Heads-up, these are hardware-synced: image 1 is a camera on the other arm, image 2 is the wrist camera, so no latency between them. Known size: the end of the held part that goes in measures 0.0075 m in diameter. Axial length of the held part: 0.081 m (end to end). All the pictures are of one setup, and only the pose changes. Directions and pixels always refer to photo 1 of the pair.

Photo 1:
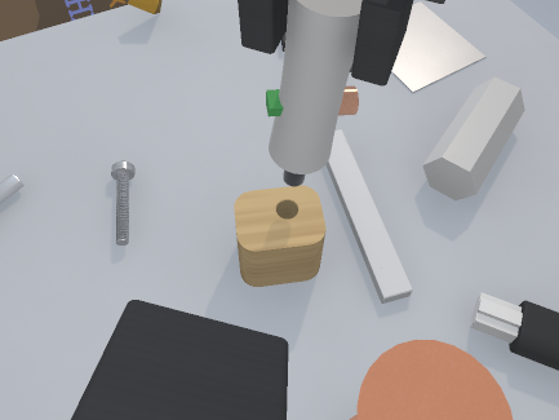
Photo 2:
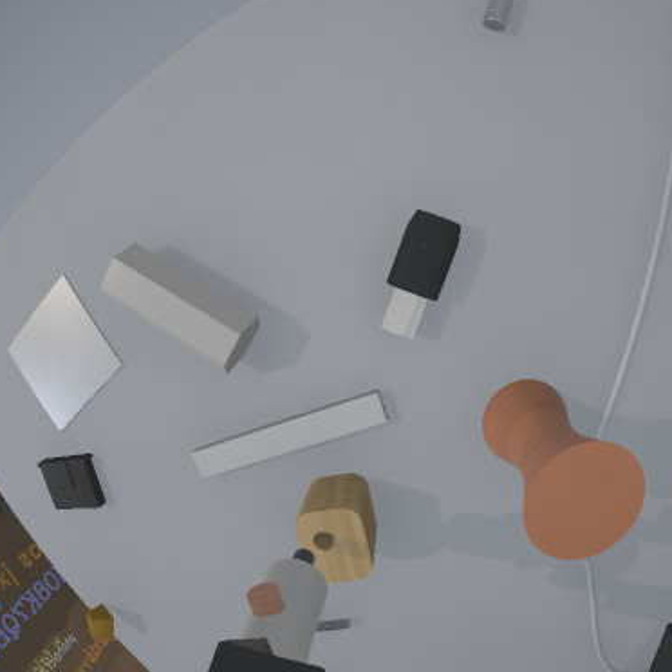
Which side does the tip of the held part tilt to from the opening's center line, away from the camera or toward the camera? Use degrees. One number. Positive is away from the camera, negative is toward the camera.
+1

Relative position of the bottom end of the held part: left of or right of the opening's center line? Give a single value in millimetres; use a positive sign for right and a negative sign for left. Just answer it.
+1.6

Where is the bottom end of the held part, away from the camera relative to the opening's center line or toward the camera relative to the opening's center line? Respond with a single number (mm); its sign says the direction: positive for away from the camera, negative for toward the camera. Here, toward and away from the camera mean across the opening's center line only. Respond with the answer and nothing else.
+4.8
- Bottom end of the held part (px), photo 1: [293, 178]
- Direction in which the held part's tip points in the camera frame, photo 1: [-0.12, 0.60, 0.79]

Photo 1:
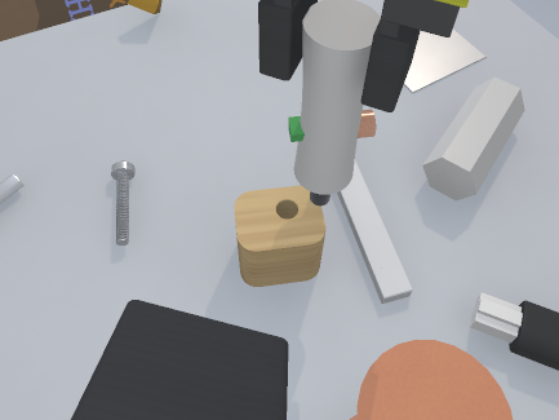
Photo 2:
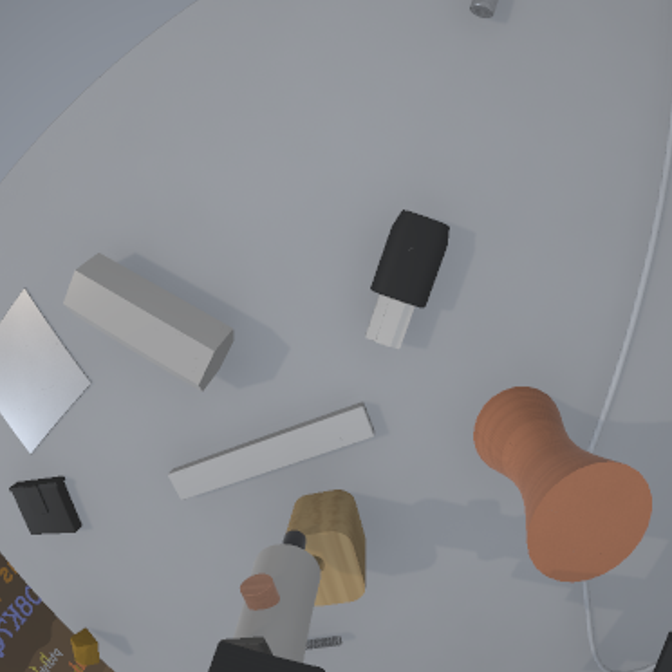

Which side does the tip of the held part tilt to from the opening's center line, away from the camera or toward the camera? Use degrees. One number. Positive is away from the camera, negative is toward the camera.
0

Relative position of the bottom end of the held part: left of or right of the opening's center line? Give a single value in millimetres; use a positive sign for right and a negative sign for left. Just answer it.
+11.4

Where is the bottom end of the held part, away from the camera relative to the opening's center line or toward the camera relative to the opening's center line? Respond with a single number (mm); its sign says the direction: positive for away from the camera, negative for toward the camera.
+5.4
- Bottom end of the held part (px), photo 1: [319, 197]
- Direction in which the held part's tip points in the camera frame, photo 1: [-0.04, 0.62, 0.78]

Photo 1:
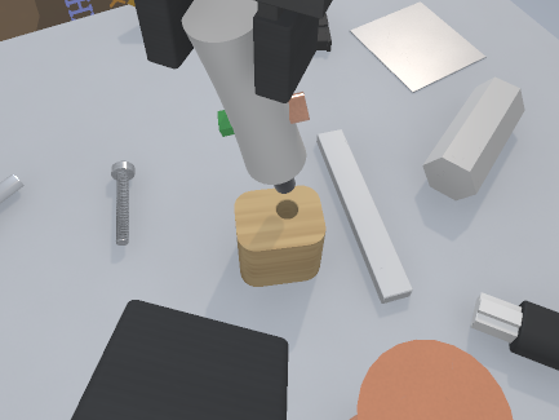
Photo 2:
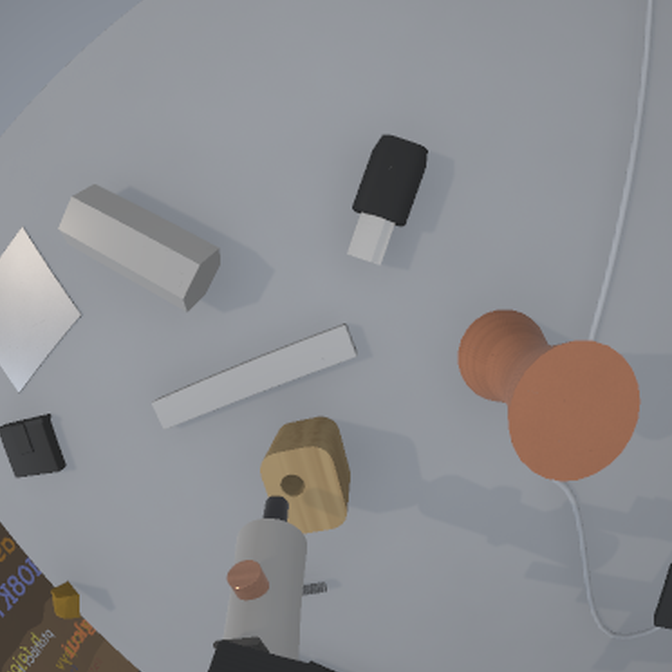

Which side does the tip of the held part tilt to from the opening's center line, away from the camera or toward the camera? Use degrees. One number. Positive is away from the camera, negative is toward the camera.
+4

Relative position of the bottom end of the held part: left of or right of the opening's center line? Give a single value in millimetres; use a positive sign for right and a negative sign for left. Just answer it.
-1.1

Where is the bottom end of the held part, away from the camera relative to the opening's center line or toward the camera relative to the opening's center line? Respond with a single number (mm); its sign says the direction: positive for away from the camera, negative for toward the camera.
+3.6
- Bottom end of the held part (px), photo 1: [285, 184]
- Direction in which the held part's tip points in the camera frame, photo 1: [0.16, 0.56, 0.81]
